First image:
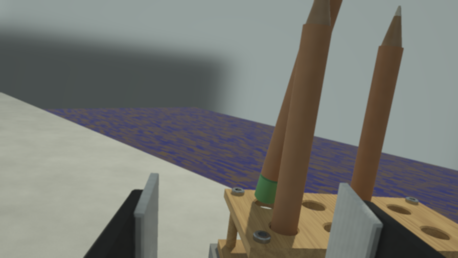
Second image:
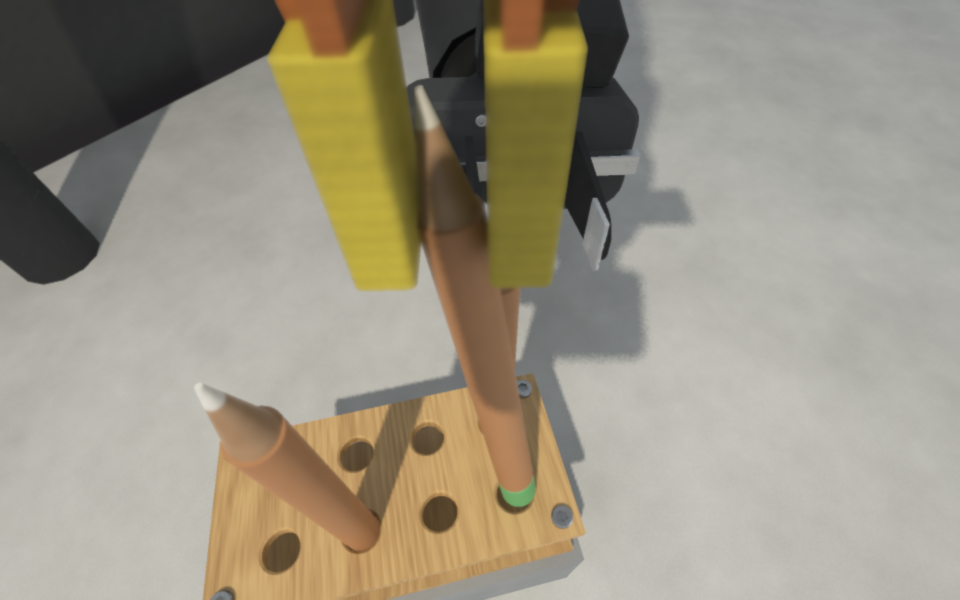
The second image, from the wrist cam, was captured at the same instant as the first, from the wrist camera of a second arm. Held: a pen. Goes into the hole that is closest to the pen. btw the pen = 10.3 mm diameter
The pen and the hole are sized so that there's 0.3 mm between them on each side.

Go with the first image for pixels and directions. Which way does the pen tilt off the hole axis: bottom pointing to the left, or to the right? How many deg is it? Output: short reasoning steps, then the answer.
Bottom at x=264, y=199
30 mm back along its center line: x=283, y=139
If it were straight, that would be at x=274, y=135
The difference has a component of 9.8 px to the right
At about 2.31 px/mm, that's 9.8 / 2.31 = 4.2 mm
Its top leans asin(4.2 / 30) = 8° that way, so its bottom points to the left
Final answer: 8° left

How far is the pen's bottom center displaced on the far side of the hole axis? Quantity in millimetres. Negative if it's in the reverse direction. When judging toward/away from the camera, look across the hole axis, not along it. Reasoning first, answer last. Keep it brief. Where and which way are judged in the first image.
The first image: bottom at x=264, y=199, hole at x=266, y=203
The second image: bottom at x=518, y=490, hole at x=514, y=492
Let g be the gap along the axis, d the offset away from the first image's camera, and s the offset to the right in the first image
s ≈ -1.3 mm
In the first image it looks 1.5 mm out along the axis: 0.93 g + 0.37 d = 1.5
In the second image it looks 0.9 mm out along the axis: 0.25 g - 0.97 d - 0.04 s = 0.9
Solving: g = 1.8 mm, d = -0.4 mm
Final answer: -0.4

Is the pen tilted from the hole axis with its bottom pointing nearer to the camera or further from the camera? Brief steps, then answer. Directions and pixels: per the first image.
If it were straight, the pen would be seen about 69° from end-on
It's seen about 63° from end-on
Its top leans 69 - 63 = 6° nearer to the camera, so its bottom points further from the camera
Final answer: Further
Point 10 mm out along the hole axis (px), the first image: x=270, y=182
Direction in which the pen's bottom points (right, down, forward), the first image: [-0.25, 0.93, 0.29]
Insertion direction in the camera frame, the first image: [-0.12, 0.98, 0.18]
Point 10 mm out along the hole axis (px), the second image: x=515, y=483
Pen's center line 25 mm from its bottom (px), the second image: x=509, y=454
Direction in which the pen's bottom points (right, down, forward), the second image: [0.16, 0.68, 0.72]
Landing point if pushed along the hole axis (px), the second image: x=518, y=491
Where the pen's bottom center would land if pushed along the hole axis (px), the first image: x=264, y=202
